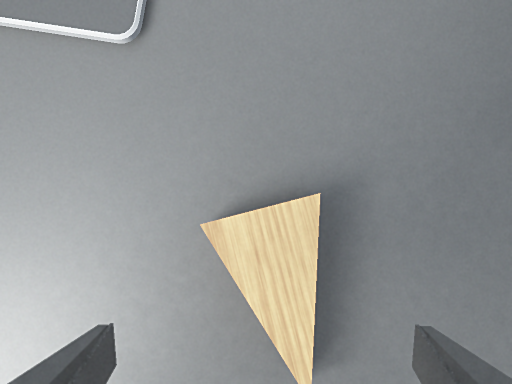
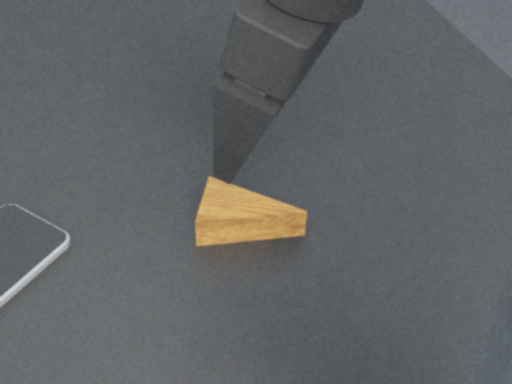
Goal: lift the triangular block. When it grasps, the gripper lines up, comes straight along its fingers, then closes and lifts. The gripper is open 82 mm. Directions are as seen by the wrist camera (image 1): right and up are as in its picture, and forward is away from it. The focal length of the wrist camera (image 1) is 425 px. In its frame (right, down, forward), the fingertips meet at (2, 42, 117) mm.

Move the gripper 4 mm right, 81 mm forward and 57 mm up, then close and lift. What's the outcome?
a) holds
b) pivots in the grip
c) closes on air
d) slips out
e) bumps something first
c
